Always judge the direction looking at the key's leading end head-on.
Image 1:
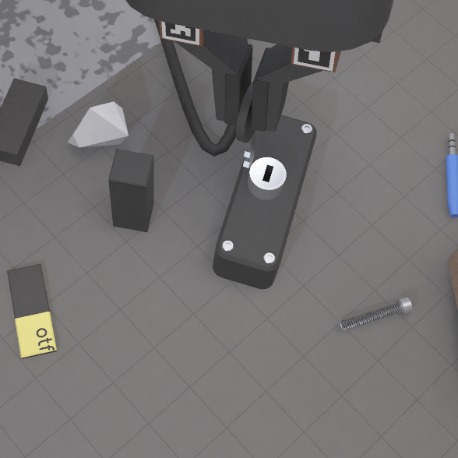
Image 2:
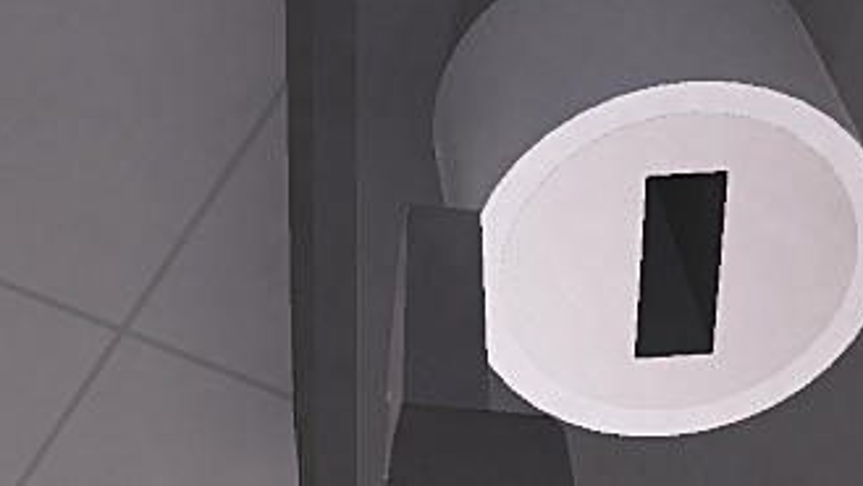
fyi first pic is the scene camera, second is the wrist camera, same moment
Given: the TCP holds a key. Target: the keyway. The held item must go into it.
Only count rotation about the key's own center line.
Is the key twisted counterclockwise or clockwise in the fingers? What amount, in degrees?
Counterclockwise, 6°

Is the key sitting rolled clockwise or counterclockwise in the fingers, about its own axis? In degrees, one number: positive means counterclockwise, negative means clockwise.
6
